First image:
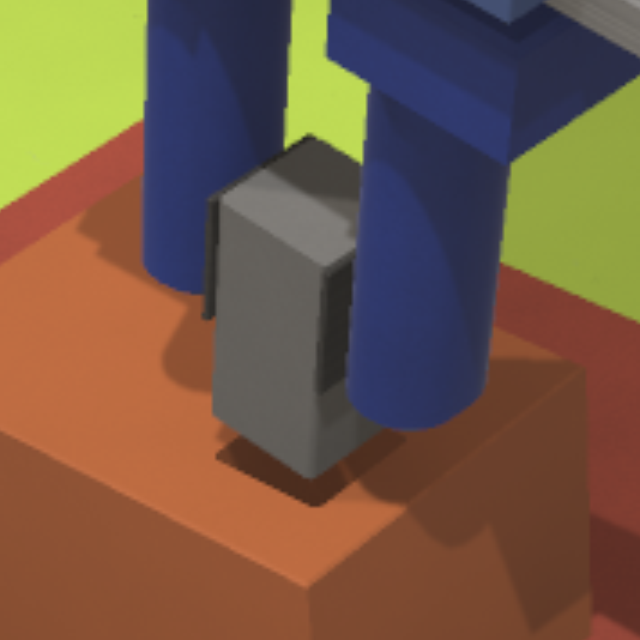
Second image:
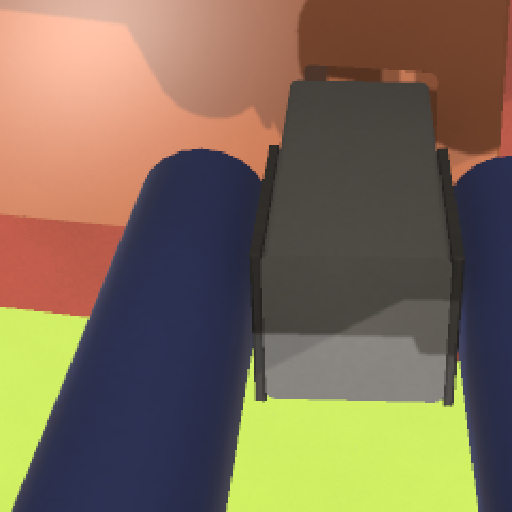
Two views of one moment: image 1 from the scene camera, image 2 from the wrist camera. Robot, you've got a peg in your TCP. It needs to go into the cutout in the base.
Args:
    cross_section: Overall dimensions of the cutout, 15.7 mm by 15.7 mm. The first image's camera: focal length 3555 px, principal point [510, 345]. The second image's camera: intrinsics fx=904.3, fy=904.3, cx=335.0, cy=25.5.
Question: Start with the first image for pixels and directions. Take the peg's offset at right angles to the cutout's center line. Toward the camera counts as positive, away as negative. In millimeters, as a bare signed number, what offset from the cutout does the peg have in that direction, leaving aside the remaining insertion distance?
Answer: -0.9
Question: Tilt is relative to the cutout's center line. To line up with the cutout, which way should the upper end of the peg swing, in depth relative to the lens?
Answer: Away from the lens
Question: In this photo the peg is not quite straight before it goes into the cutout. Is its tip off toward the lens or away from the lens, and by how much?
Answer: Away from the lens, 6°
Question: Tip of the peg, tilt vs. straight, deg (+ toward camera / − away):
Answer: -6°
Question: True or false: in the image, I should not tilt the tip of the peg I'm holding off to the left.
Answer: True
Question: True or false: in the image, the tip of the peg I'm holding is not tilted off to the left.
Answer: False
